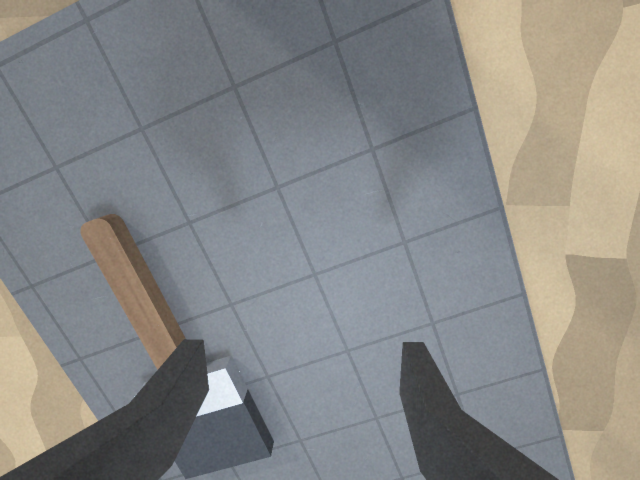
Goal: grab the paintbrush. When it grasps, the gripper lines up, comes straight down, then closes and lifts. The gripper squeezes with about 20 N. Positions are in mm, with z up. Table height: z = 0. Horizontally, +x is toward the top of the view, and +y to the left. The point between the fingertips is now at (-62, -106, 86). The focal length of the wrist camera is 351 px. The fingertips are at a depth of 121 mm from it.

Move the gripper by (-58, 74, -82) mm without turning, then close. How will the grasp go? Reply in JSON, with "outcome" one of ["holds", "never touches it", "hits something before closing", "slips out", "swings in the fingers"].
{"outcome": "holds"}

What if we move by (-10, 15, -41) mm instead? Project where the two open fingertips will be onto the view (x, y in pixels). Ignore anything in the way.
(207, 329) and (351, 330)

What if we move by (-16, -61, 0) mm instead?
(380, 408) and (574, 411)

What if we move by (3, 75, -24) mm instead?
(48, 321) and (207, 323)

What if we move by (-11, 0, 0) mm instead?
(210, 391) and (400, 394)
